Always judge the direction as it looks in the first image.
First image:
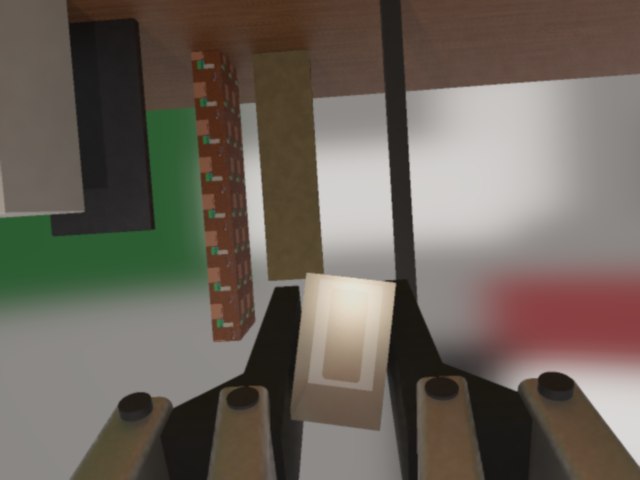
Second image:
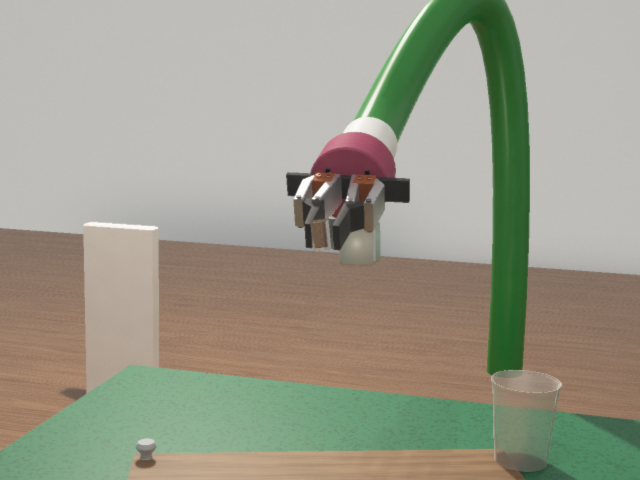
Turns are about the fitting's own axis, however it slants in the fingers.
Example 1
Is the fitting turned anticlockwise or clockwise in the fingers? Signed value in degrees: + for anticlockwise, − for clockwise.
-10

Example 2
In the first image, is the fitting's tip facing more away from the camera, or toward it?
away
